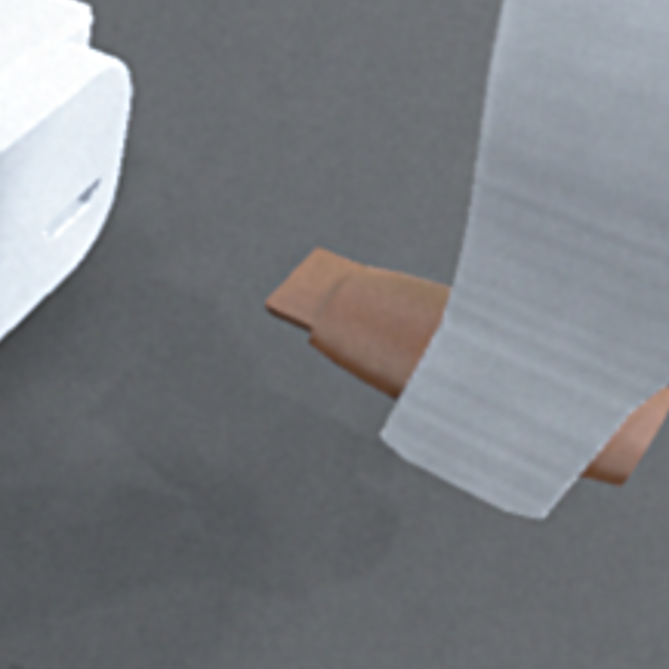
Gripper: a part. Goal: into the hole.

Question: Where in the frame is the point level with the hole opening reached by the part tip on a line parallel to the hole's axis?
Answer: (74, 183)

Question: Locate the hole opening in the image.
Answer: (72, 212)

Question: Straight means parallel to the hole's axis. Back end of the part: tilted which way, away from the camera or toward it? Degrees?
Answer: Toward the camera, 5°

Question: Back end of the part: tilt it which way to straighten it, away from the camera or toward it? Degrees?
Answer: Away from the camera, 5°

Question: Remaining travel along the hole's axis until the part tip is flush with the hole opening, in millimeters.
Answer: 30 mm

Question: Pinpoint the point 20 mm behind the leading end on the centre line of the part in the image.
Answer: (464, 359)

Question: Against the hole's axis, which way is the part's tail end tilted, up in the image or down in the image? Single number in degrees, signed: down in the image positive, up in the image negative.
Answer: -2

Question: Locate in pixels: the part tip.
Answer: (288, 283)

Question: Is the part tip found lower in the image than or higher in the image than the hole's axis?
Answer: higher

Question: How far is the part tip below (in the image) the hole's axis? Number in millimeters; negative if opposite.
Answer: -3

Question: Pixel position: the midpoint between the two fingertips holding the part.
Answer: (498, 406)

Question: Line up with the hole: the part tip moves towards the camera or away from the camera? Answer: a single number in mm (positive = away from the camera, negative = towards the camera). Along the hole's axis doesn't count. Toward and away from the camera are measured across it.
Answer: 4

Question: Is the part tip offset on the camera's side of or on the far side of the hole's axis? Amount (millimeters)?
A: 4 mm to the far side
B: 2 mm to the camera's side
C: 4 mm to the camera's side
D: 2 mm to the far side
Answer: C

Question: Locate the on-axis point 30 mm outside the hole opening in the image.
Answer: (282, 314)
